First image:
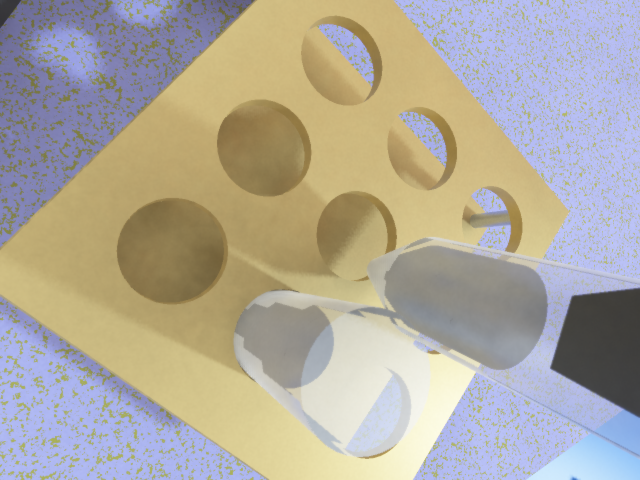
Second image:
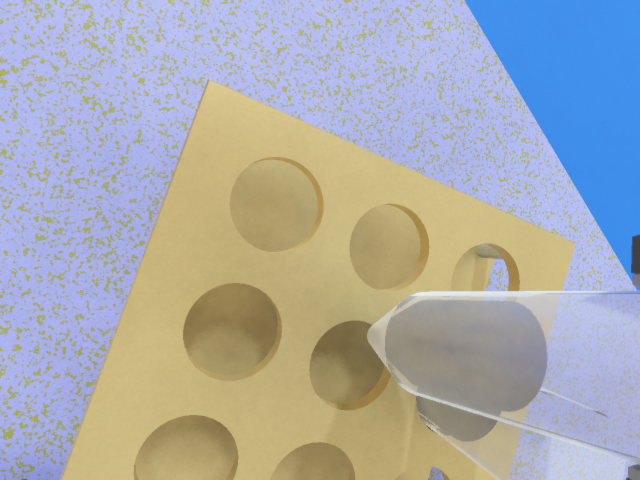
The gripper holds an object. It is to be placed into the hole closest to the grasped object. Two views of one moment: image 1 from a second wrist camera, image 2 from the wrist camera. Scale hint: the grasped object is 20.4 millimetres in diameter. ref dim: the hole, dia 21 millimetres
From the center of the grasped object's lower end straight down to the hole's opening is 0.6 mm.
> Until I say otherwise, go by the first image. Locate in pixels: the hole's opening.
[358, 236]

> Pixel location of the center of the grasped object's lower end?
[375, 269]

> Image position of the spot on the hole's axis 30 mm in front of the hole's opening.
[440, 227]

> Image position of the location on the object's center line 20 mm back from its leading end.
[432, 289]

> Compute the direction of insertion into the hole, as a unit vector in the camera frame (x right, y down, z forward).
[-0.39, 0.04, 0.92]

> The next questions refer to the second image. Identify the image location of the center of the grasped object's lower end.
[376, 335]

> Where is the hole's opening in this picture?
[352, 365]

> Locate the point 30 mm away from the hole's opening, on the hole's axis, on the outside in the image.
[418, 414]

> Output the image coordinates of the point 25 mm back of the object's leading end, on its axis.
[450, 346]

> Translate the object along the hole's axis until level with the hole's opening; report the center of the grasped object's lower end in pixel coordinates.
[375, 335]

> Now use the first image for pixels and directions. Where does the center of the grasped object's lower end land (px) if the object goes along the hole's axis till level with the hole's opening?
[374, 269]

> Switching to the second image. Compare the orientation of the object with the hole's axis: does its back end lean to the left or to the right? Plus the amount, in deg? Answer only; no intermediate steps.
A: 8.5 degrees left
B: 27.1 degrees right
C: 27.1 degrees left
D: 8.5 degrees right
D

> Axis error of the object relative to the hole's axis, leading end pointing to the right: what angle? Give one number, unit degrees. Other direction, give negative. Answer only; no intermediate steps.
-8.5

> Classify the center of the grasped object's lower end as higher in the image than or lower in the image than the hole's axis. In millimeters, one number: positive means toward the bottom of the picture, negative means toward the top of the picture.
-7

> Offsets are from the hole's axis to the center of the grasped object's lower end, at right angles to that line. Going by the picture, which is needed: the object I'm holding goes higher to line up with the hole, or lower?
lower

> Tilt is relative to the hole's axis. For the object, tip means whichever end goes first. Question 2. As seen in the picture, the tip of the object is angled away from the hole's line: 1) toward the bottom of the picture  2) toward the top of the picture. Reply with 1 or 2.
1

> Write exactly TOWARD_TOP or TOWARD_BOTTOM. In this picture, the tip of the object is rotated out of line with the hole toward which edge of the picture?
TOWARD_BOTTOM

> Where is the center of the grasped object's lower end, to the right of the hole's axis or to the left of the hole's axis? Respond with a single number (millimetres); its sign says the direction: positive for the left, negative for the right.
-6

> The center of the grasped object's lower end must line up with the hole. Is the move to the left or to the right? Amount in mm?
Left, 6 mm

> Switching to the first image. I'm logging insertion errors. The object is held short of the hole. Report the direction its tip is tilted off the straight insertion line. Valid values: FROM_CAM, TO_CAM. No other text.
TO_CAM

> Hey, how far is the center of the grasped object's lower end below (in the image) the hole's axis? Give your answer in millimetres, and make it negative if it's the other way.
8

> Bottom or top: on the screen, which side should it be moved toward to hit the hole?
top
